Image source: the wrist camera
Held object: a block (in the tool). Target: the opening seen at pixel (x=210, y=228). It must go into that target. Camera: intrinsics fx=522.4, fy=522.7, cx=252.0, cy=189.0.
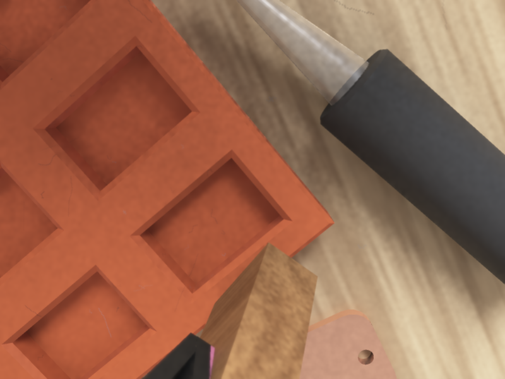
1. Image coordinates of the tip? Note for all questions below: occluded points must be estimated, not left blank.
(264, 287)

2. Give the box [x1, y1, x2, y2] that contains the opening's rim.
[138, 158, 284, 296]

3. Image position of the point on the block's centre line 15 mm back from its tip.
(249, 336)

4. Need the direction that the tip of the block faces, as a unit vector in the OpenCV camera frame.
[0.22, -0.46, 0.86]

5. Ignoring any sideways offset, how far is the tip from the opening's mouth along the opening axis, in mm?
Unclear when looking along the axis: about 1 to 13 mm. A side view would help.

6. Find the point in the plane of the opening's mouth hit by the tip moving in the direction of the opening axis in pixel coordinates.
(264, 279)

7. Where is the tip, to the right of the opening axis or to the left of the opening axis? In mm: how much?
Right, 13.4 mm

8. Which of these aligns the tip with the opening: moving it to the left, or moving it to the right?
Left

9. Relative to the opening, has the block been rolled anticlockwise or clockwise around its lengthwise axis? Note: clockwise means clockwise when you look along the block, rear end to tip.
Anticlockwise

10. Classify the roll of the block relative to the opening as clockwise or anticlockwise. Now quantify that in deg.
Anticlockwise, 14°

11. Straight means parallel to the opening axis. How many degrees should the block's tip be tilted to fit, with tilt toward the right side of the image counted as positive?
-9°

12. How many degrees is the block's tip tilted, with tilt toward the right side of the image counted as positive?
9°

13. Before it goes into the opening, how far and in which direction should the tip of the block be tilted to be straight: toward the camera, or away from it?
20° away from the camera

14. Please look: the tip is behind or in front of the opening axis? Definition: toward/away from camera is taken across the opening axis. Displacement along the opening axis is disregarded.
Behind

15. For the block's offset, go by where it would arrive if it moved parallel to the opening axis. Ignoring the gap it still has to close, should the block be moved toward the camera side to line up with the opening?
Yes

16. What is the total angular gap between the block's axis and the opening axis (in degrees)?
22°
